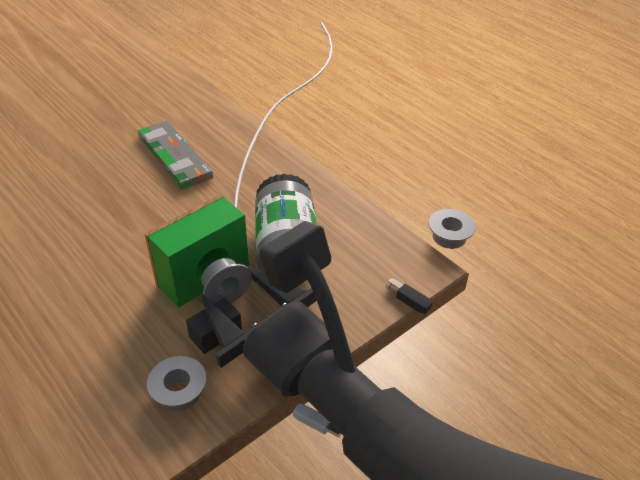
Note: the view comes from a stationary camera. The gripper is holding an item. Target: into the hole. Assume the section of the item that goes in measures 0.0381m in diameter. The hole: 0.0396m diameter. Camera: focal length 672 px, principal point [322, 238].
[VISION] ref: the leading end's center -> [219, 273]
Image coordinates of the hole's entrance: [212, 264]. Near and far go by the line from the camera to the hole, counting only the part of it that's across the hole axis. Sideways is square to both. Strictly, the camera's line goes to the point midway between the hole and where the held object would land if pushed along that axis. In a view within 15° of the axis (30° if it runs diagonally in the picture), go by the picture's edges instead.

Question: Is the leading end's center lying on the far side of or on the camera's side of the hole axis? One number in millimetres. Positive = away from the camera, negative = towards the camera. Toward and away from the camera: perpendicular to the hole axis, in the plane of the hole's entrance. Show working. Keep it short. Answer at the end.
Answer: Leading end at [219, 273], hole at [212, 264]
Gap along the axis ≈ 16.4 mm
Pushed straight in, it lands at [209, 264]
Its miss has a component of 2.2 px towards the camera
Scale that way ≈ 0.61 px/mm
Offset = 2.2 / 0.61 = 3.6 mm
Answer: -3.6
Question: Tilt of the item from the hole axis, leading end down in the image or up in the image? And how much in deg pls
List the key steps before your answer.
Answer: Leading end at [219, 273]
10 mm back along its center line: [223, 280]
If it were straight, that would be at [225, 279]
The difference has a component of 1.4 px down in the image
At about 1.03 px/mm, that's 1.4 / 1.03 = 1.4 mm
Its back end leans asin(1.4 / 10) = 8° that way, so its leading end points up in the image
Answer: 8 degrees up
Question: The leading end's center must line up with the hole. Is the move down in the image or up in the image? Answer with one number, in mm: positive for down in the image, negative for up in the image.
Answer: -2.4
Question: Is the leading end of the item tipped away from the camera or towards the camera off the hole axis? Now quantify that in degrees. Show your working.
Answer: If it were straight, the item would be seen about 54° from end-on
It's seen about 50° from end-on
Its back end leans 54 - 50 = 4° towards the camera, so its leading end points away from the camera
Answer: 4 degrees away
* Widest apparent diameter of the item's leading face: 39 px
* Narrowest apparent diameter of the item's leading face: 25 px
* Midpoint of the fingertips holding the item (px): [225, 283]
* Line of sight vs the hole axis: 53 degrees
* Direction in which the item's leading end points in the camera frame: [-0.55, -0.58, 0.60]
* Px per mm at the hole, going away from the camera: 0.6
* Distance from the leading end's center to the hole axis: 4.4 mm
